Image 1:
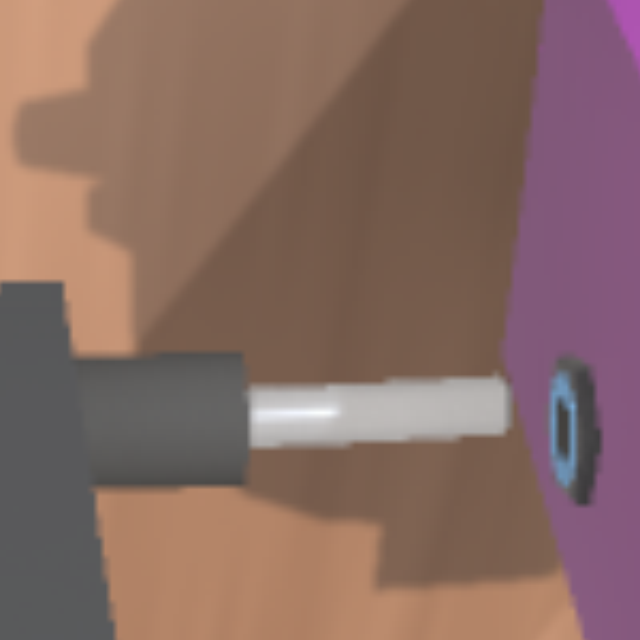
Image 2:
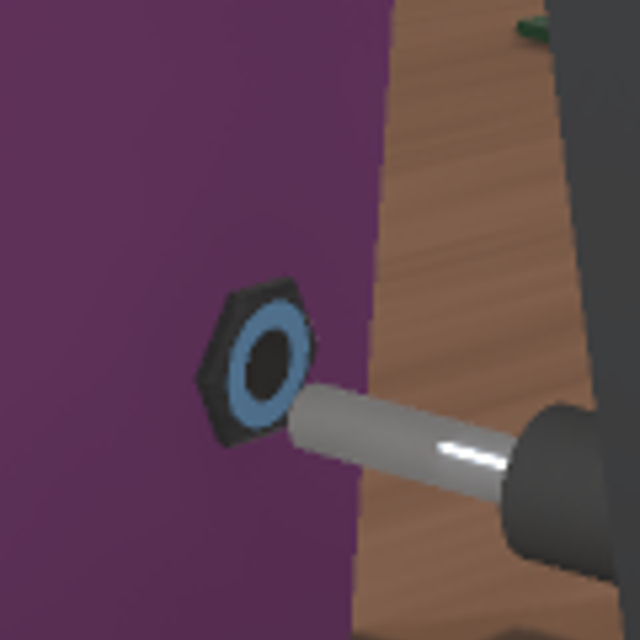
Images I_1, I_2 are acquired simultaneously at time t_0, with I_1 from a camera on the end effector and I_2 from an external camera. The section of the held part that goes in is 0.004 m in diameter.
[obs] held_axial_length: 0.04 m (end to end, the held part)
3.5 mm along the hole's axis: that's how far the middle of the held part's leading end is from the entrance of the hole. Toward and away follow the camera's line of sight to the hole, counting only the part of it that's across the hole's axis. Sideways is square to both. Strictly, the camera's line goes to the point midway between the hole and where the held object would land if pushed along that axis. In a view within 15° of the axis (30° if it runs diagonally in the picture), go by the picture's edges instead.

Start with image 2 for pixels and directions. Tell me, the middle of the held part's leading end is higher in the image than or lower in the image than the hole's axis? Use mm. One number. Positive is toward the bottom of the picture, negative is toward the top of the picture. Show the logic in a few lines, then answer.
Tip at (301, 413), hole at (268, 364)
Gap along the axis ≈ 3.5 mm
Pushed straight in, it lands at (256, 400)
Its miss has a component of 37.6 px toward the bottom of the picture
Scale that way ≈ 16.83 px/mm
Offset = 37.6 / 16.83 = 2.2 mm
Final answer: 2.2

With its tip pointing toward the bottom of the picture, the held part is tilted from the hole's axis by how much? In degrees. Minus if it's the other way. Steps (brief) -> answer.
Tip at (301, 413)
20 mm back along its center line: (574, 489)
If it were straight, that would be at (574, 489)
The difference has a component of 0.0 px toward the bottom of the picture
At about 17.62 px/mm, that's 0.0 / 17.62 = 0.0 mm
Its tail end leans asin(0.0 / 20) = 0° that way
Final answer: 0
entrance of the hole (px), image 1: (563, 429)
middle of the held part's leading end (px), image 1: (508, 404)
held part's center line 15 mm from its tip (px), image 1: (287, 416)
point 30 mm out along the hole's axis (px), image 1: (114, 452)
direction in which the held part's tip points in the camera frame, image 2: [-0.84, -0.12, 0.53]
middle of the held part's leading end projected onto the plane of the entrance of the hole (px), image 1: (558, 400)
